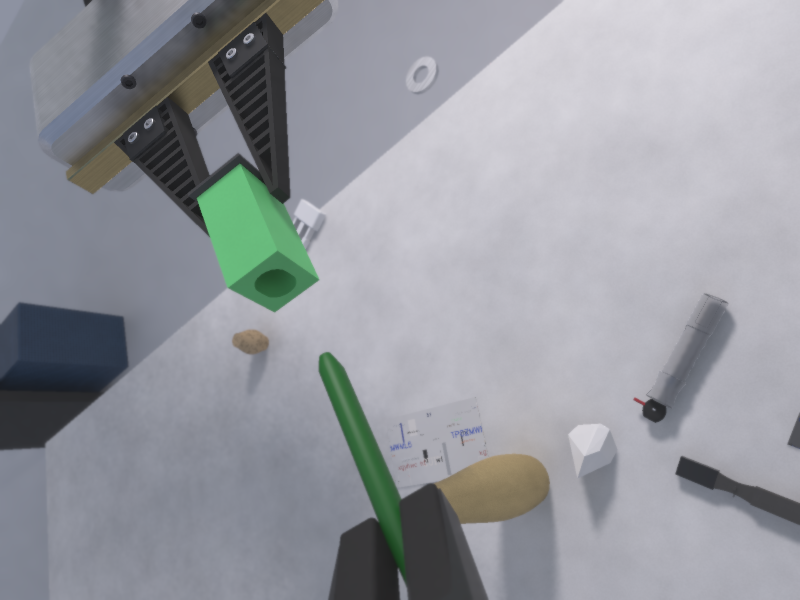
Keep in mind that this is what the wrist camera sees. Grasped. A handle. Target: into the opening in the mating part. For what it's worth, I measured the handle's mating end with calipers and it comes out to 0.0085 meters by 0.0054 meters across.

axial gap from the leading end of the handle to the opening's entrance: 27 mm
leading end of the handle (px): (326, 357)
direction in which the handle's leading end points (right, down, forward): [-0.41, -0.72, 0.56]
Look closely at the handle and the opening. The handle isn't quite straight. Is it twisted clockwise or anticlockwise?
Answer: clockwise
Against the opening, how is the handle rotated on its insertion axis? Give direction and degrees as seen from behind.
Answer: Clockwise 8°
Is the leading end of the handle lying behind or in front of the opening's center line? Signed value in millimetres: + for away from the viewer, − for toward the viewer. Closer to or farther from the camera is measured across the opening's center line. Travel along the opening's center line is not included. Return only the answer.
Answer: 0
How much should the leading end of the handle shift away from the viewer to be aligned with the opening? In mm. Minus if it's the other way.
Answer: 0
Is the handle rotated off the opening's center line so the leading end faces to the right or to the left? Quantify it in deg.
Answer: right, 1°
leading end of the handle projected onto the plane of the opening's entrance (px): (292, 278)
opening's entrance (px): (276, 283)
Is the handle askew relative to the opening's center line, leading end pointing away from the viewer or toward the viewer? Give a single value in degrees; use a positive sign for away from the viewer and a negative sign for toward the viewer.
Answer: 4
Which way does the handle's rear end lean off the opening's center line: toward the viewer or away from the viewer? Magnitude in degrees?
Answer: toward, 4°
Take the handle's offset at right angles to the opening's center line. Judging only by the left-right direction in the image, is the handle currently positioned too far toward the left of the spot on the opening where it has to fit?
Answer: No
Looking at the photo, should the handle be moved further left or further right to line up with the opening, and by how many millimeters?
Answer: Further left, 5 mm
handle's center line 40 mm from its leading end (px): (389, 508)
